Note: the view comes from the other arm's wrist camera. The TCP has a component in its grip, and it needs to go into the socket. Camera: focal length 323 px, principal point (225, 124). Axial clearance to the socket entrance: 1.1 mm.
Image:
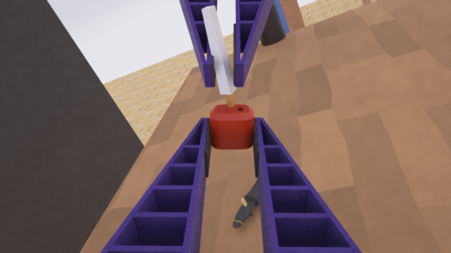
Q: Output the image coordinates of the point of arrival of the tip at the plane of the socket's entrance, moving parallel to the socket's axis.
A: (232, 107)
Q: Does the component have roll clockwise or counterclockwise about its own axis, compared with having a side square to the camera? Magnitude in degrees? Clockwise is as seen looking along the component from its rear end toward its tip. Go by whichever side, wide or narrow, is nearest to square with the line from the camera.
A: Can't tell exactly from this view: probably between 52° clockwise and 11° counterclockwise. I'd look again from closer, or from another side.
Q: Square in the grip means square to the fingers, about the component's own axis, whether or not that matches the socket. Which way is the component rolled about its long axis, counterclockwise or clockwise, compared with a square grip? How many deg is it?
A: Hard to tell from this view: probably between 36° clockwise and 27° counterclockwise. I'd look again from closer, or from another side.
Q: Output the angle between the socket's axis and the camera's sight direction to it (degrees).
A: 62°
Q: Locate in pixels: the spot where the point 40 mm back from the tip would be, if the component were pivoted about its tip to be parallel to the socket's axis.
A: (231, 22)
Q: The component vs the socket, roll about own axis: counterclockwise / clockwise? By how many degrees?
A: Can't tell exactly from this view: somewhere between 62° clockwise and 2° counterclockwise. I'd look again from closer, or from another side.
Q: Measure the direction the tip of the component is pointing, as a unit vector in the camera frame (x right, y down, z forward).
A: [0.22, 0.84, 0.49]
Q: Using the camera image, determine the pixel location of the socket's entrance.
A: (240, 109)
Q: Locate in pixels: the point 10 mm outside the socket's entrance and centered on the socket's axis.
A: (240, 90)
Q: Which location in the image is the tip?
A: (232, 105)
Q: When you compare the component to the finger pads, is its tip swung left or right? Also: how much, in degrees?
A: Right, 12°
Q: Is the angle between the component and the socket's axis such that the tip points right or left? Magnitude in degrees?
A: Right, 12°
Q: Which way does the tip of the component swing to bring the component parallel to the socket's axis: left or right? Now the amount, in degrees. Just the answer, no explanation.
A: Left, 12°
